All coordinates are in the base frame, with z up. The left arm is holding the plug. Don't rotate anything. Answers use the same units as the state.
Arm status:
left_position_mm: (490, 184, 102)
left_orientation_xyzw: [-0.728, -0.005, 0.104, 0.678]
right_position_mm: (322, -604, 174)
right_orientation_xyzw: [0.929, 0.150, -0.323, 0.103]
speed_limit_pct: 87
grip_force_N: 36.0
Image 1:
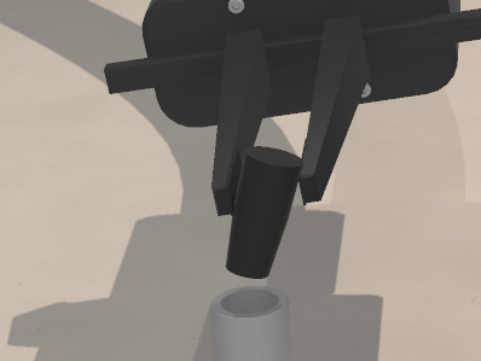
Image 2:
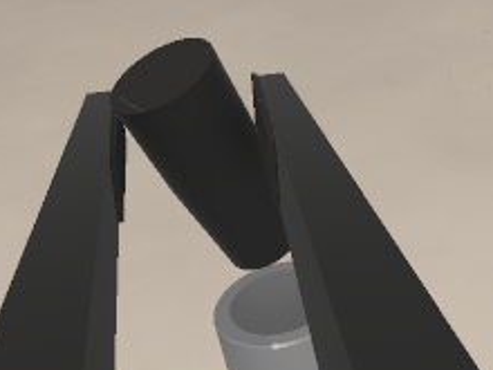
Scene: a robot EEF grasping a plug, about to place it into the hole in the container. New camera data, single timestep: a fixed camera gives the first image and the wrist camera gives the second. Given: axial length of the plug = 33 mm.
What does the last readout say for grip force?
36.0 N

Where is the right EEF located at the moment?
(322, -604, 174)

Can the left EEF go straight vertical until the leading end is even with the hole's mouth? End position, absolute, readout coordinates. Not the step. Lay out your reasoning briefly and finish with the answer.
Now at (490, 184, 102)
Move by (0, 0, -10)
x: 490 + 0 = 490
y: 184 + 0 = 184
z: 102 - 10 = 92
Final answer: (490, 184, 92)

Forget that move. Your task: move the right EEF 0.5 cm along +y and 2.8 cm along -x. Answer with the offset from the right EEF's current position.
(-28, 5, 0)
